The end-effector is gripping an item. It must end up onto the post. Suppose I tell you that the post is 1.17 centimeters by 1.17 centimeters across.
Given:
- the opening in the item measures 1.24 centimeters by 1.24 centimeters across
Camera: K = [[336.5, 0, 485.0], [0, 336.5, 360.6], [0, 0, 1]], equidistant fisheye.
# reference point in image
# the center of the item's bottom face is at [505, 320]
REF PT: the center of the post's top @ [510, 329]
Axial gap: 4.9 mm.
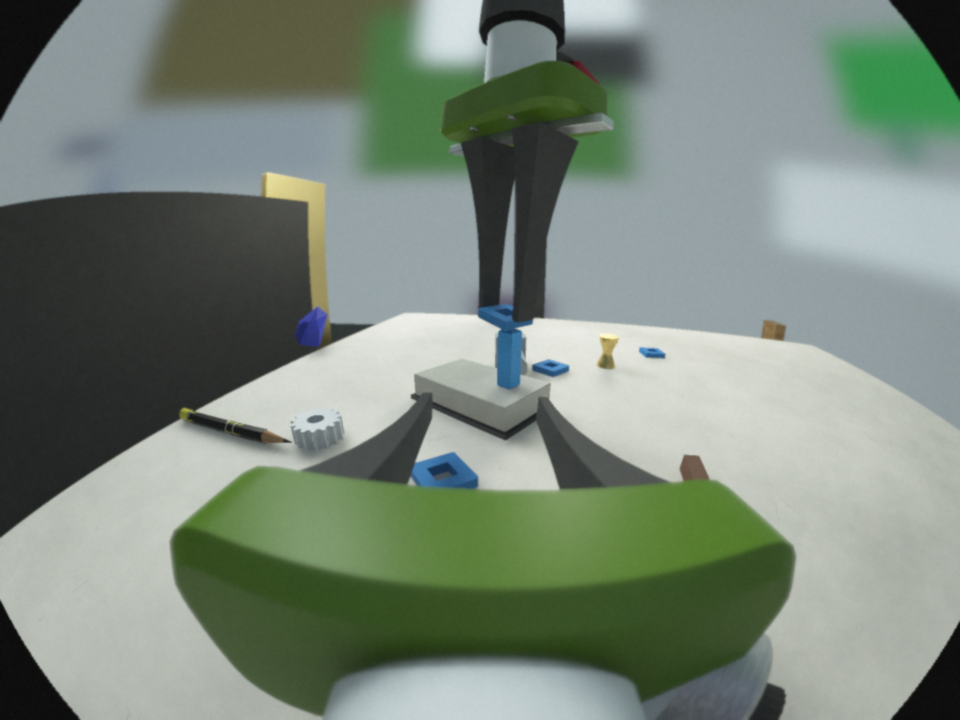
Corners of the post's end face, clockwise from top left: [500, 329], [508, 327], [519, 329], [511, 331]
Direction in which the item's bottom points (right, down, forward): [-0.11, 0.89, 0.45]
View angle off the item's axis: 71°
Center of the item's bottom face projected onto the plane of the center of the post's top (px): [505, 328]
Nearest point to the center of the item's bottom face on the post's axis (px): [510, 322]
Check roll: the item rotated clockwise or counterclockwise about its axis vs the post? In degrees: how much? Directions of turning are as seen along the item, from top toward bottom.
8° clockwise
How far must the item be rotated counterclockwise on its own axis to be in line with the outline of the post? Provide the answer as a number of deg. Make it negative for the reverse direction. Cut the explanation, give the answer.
8
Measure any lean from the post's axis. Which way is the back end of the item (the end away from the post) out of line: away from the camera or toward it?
Toward it
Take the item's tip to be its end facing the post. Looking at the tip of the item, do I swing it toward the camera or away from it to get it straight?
Toward
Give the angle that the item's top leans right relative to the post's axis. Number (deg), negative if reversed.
6
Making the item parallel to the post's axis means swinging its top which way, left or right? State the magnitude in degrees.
6° left
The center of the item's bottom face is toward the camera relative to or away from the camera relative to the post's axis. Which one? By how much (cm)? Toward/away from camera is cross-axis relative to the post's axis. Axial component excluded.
Hard to tell from this view: probably between 0.20 cm away and 1.50 cm away. I'd look again from closer, or from another side.
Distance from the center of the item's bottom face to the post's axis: 0.57 cm
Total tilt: 11°
